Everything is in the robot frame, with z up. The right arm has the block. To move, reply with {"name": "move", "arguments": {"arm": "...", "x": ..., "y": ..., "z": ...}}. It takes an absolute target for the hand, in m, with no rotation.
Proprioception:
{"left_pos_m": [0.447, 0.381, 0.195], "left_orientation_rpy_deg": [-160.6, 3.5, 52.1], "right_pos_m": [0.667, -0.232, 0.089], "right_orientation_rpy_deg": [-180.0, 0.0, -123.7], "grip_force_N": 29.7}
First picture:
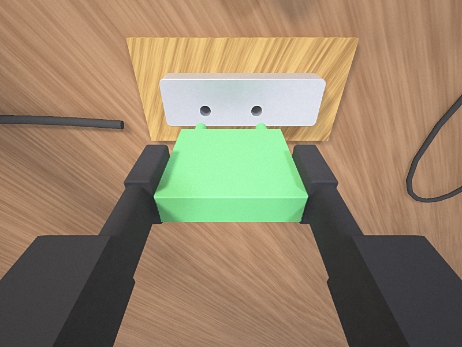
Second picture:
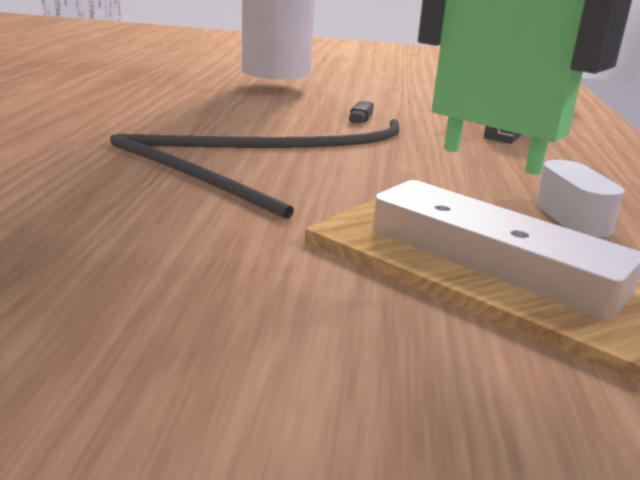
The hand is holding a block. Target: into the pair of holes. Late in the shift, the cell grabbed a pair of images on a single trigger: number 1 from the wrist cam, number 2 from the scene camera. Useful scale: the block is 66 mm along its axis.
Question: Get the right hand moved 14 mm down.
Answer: {"name": "move", "arguments": {"arm": "right", "x": 0.667, "y": -0.232, "z": 0.075}}
